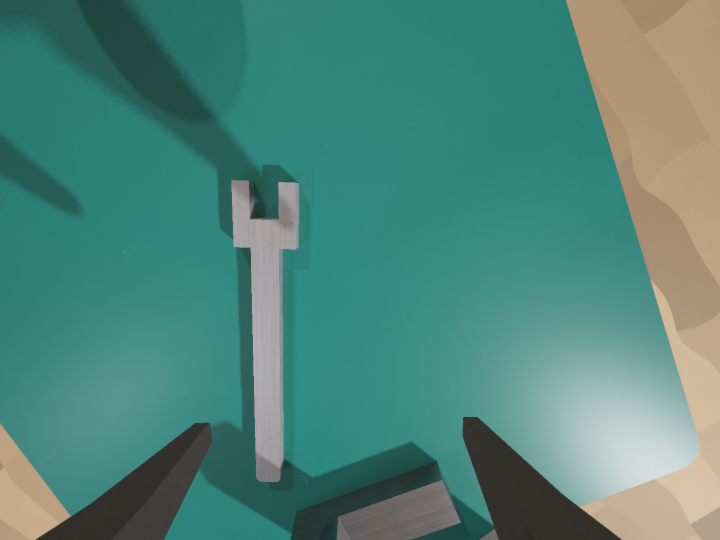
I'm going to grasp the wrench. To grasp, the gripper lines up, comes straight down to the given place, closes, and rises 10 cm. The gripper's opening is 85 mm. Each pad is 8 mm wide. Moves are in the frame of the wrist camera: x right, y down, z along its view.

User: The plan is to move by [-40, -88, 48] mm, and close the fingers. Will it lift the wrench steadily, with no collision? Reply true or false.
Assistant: true

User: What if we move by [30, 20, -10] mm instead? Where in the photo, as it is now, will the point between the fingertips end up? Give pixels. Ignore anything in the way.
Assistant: [429, 505]

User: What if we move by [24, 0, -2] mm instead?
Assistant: [407, 430]

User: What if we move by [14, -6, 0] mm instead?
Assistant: [377, 412]

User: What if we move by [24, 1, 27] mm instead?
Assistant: [400, 403]

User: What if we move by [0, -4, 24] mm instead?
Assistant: [340, 392]

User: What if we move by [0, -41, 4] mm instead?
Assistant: [337, 306]

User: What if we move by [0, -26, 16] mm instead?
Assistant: [339, 341]
